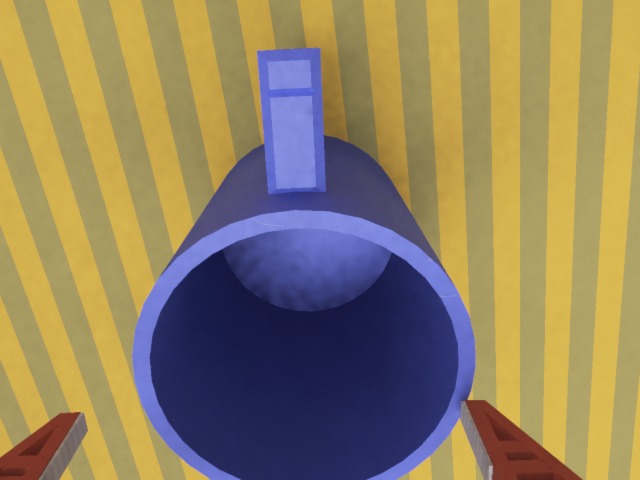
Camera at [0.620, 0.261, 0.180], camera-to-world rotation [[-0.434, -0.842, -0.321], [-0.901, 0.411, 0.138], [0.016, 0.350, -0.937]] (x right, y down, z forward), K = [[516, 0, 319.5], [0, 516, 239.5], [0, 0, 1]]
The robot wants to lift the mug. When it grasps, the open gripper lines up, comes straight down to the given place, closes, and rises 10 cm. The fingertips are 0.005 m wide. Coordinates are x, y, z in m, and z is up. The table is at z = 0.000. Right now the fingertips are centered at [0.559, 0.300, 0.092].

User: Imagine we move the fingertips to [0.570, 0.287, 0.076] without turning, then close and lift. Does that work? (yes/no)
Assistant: yes

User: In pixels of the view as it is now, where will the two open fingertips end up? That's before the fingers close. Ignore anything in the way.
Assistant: [132, 316] and [476, 305]

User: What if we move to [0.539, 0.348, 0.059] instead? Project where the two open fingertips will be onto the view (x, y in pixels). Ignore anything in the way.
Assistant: [31, 455] and [297, 446]

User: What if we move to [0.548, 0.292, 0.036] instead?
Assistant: [196, 317] and [445, 309]

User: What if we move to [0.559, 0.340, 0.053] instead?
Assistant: [23, 381] and [293, 373]
